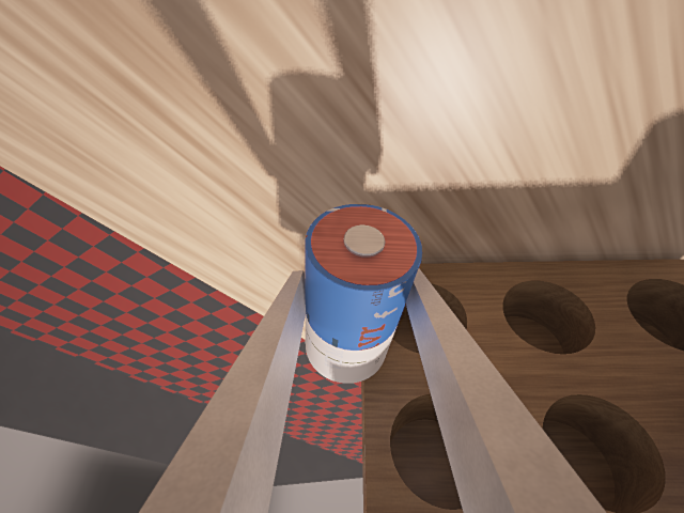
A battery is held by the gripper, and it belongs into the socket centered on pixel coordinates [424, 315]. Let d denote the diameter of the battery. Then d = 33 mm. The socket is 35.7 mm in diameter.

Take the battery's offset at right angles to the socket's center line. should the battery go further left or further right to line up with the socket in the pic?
further right
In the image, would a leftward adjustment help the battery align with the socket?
No
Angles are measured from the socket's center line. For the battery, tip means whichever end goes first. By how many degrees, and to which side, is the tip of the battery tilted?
7° to the left
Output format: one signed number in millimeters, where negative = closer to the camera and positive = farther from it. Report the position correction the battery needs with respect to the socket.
18.3
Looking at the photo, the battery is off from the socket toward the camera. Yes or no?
Yes
